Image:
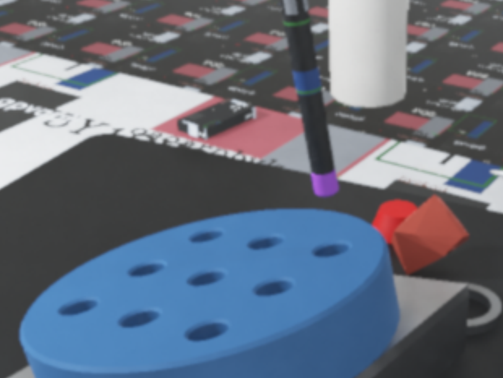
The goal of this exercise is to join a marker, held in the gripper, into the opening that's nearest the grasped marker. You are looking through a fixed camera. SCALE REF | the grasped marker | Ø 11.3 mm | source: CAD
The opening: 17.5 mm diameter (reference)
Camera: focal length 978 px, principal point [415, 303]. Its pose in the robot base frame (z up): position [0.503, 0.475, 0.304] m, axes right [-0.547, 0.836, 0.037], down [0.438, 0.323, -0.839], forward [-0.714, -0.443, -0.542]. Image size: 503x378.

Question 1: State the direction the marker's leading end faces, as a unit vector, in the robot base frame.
[-0.09, 0.11, -0.99]

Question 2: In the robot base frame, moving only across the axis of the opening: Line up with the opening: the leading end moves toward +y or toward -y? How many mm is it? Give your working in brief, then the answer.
Move to the right ≈ -3.5 mm, along [-0.67, 0.72, 0.17]
Move away from the viewer ≈ 6.2 mm, along [-0.74, -0.65, -0.16]
y: -3.5 × 0.72 + 6.2 × -0.65 = -6.6 mm
Final answer: -y, 6.6 mm

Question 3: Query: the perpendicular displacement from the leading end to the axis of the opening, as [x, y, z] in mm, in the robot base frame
[-2.2, -6.6, -1.6]

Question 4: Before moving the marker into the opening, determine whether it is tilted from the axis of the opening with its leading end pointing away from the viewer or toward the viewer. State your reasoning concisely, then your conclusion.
If it were straight, the marker would be seen about 72° from end-on
It's seen about 64° from end-on
Its back end leans 72 - 64 = 8° toward the viewer, so its leading end points away from the viewer
Final answer: Away

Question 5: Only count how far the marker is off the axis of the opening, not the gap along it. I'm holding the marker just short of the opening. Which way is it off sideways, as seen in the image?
Right.

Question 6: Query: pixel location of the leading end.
[327, 192]

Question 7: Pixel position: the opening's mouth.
[331, 248]

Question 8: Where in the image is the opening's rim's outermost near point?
[332, 255]

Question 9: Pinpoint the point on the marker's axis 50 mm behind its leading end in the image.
[309, 90]

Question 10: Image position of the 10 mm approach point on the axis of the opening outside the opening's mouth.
[327, 229]

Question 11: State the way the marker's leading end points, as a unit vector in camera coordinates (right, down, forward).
[0.11, 0.83, 0.55]

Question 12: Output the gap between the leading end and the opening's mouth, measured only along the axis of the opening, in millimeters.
30.5 mm

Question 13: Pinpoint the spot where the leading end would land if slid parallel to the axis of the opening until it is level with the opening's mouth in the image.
[339, 251]
